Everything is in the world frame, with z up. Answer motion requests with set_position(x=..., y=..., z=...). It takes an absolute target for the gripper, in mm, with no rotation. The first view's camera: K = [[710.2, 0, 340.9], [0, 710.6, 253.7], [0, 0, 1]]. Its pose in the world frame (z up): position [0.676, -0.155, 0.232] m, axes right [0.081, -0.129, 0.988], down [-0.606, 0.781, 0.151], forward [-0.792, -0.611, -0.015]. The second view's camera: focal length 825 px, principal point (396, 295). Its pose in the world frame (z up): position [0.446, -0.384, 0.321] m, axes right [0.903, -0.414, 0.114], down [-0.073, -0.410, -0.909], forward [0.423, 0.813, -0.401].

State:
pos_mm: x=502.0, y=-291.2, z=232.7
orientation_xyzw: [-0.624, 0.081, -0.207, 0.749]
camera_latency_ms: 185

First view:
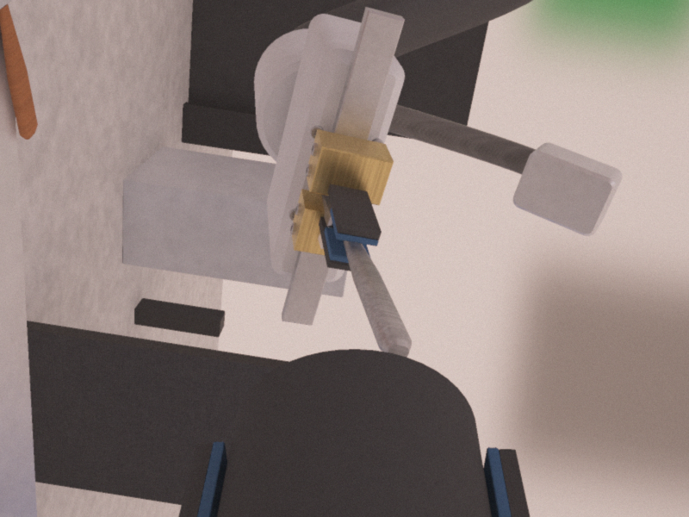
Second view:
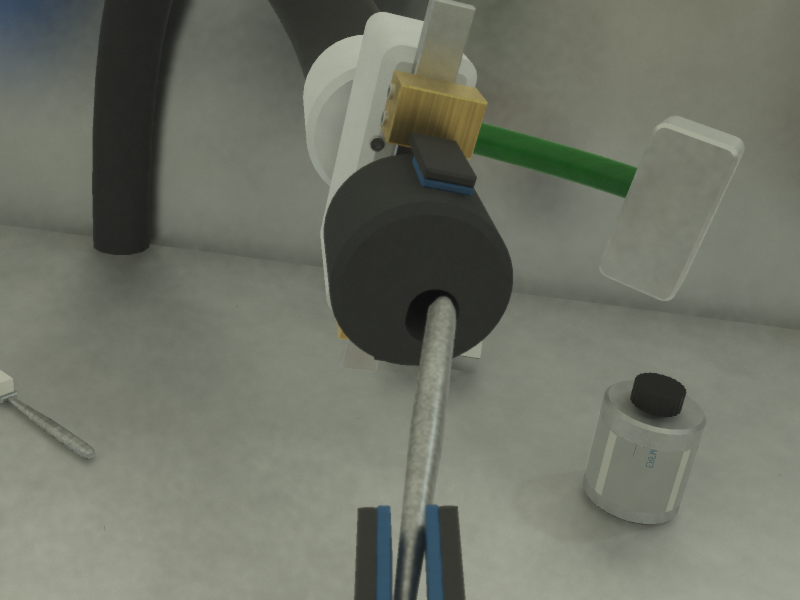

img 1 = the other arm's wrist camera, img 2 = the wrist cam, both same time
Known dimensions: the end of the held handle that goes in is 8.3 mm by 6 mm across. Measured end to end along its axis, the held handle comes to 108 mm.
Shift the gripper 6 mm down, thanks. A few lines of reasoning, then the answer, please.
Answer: Now at x=502.0, y=-291.2, z=232.7
Move by x=0.0, y=0.0, z=-6.0
x: 502.0 + 0.0 = 502.0
y: -291.2 + 0.0 = -291.2
z: 232.7 - 6.0 = 226.7
So: set_position(x=502.0, y=-291.2, z=226.7)
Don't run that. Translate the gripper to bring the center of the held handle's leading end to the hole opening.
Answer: set_position(x=513.1, y=-267.9, z=217.8)
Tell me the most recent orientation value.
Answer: [-0.624, 0.081, -0.207, 0.749]
